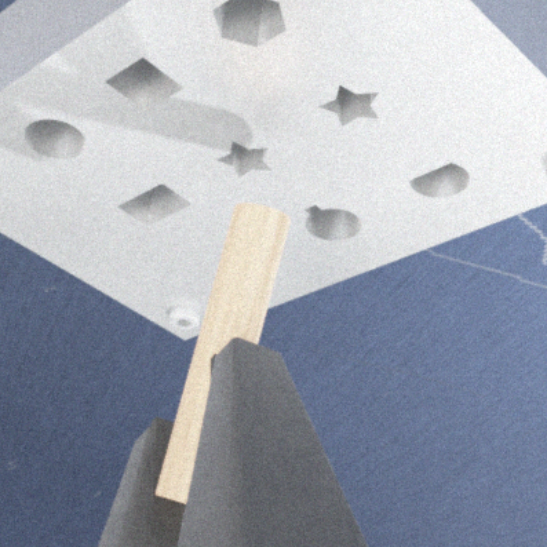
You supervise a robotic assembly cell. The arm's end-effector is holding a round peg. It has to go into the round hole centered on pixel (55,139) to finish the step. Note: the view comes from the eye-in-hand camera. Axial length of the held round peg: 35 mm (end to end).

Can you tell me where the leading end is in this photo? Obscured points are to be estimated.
x=262, y=213
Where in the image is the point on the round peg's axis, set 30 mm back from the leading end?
x=194, y=462
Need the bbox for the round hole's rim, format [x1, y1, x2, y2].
[24, 119, 86, 159]
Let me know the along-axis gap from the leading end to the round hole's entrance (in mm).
8 mm
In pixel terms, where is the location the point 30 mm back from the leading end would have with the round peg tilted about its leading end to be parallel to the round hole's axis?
x=238, y=449
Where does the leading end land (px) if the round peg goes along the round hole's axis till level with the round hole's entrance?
x=268, y=158
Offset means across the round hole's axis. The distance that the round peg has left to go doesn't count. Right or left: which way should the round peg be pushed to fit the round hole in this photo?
It should be pushed to the left.
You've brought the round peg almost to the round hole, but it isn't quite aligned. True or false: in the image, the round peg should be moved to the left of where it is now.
True
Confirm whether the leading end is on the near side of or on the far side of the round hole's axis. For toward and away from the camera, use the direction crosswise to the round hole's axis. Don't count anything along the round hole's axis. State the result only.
near side
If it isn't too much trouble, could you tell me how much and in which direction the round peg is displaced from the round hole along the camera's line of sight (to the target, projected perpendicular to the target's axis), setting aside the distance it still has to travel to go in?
3 mm toward the camera
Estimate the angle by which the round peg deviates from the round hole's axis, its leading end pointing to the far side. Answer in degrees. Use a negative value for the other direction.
-20.5
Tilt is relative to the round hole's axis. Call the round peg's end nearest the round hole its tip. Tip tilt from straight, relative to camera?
20.5° toward the camera.
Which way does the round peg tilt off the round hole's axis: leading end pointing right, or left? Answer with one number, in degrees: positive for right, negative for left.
6.9
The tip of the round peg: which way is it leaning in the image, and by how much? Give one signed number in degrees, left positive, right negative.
-6.9°
